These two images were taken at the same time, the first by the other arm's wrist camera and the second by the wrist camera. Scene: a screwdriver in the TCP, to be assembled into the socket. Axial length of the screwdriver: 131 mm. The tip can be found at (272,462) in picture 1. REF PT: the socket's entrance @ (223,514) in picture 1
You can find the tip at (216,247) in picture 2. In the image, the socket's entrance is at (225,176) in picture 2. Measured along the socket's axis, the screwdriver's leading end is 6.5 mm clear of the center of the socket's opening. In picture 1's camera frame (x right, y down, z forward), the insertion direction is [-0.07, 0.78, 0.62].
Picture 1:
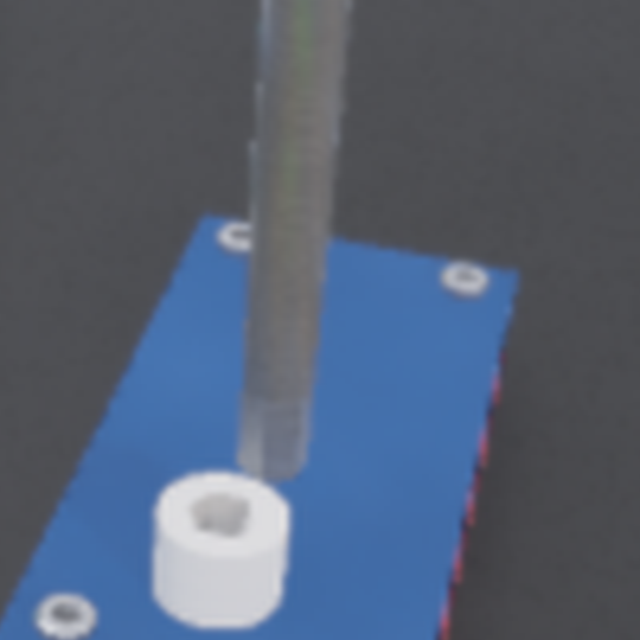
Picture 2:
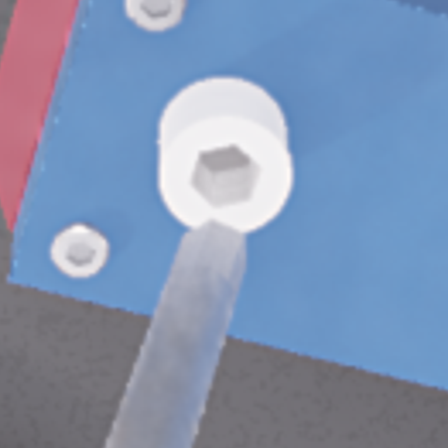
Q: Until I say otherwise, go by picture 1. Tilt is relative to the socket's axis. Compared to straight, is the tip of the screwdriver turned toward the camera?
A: No
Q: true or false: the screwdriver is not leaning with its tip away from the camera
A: false
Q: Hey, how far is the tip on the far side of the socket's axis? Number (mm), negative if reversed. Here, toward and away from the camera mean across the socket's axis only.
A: -0.5
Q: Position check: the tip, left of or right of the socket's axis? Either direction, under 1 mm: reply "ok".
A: Right
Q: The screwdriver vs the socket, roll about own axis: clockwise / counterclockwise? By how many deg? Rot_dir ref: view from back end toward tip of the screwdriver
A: Counterclockwise, 23°
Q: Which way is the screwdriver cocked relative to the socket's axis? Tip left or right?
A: Right
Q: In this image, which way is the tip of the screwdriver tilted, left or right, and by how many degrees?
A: Right, 2 degrees
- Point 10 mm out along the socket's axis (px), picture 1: (233,420)
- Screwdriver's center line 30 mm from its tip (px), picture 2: (159,416)
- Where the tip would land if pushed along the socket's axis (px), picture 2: (214,212)
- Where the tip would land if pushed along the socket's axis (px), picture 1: (265,522)
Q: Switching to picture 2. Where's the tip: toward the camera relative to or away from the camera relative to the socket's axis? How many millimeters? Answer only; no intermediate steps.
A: Away, 3.4 mm
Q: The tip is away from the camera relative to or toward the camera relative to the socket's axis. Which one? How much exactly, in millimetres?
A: Away, 3.4 mm
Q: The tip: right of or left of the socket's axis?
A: Left
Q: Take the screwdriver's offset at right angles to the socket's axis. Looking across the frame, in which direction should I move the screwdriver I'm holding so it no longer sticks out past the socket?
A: To the right.
